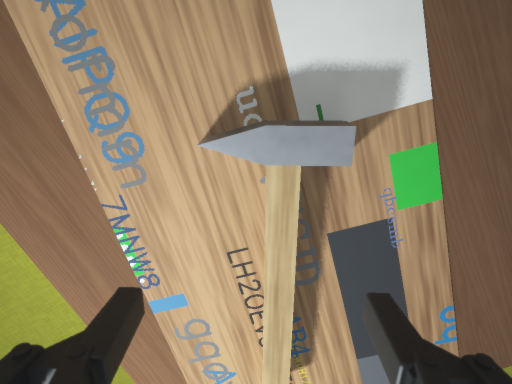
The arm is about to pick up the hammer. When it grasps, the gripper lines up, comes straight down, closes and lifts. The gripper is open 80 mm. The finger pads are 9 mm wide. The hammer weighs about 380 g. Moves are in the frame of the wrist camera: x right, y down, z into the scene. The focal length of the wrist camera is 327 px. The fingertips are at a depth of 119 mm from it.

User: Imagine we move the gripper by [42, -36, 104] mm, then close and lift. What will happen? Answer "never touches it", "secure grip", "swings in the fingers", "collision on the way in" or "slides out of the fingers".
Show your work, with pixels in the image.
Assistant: Open fingertips: [257, 197] and [374, 200]
Their height above the table: 8 mm
Way in: clear.
The fingers overlap it by 10 mm from their tips.
Width at the pads: 25 mm
Once gripped, the pads press on it about 15° from head-on.
Weight: about 380 g
Center of mass: [287, 162], 26 mm horizontally from the middle of where it's gripped
That's more twist than the pads can resist.
Answer: swings in the fingers
